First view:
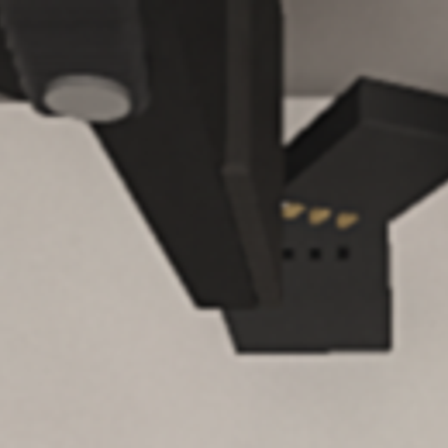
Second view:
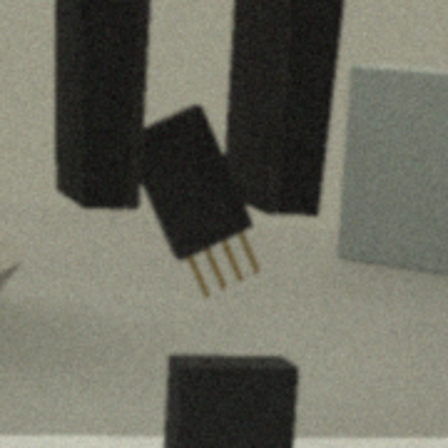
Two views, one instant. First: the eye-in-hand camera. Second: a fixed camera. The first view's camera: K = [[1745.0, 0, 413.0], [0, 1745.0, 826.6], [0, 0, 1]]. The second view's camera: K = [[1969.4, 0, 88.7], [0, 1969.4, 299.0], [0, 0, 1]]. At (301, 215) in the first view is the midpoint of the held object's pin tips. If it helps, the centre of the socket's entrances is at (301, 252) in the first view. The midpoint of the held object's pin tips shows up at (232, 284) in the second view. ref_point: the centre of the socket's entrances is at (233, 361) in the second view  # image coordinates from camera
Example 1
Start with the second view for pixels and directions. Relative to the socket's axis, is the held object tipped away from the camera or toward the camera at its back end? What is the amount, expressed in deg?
6° toward
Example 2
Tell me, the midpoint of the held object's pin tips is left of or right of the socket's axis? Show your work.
Bottom at (232, 284), socket at (233, 361)
Gap along the axis ≈ 10.5 mm
Pushed straight in, it lands at (227, 360)
Its miss has a component of 5.6 px left
Scale that way ≈ 7.36 px/mm
Offset = 5.6 / 7.36 = 0.8 mm
=> Left
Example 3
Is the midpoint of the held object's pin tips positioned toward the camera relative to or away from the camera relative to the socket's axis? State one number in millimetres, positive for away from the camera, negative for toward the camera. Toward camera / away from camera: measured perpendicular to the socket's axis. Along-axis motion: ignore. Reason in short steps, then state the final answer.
The second view: bottom at (232, 284), socket at (233, 361)
The first view: bottom at (301, 215), socket at (301, 252)
Let g be the gap along the axis, d the offset away from the second view's camera, and s the offset to the right in the second view
s ≈ -0.8 mm
In the second view it looks 10.4 mm out along the axis: 0.98 g + 0.18 d = 10.4
In the first view it looks 3.0 mm out along the axis: 0.34 g - 0.85 d + 0.41 s = 3.0
Solving: g = 10.6 mm, d = 0.3 mm
=> 0.3
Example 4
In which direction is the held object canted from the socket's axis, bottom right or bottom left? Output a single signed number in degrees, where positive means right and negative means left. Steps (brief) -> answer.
Bottom at (232, 284)
20 mm back along its center line: (174, 150)
If it were straight, that would be at (241, 136)
The difference has a component of 66.7 px left
At about 7.49 px/mm, that's 66.7 / 7.49 = 8.9 mm
Its back end leans asin(8.9 / 20) = 26° that way, so its bottom points right
=> 26
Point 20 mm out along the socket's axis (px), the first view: (285, 166)
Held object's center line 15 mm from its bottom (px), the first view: (375, 155)
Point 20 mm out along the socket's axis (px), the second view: (242, 215)
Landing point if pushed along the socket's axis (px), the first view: (308, 257)
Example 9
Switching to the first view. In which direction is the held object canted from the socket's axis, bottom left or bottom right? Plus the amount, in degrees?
26° left
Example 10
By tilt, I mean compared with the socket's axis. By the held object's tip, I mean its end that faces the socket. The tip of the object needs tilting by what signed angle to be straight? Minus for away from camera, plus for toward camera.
+6°
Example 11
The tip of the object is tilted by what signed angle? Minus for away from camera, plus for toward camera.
-6°
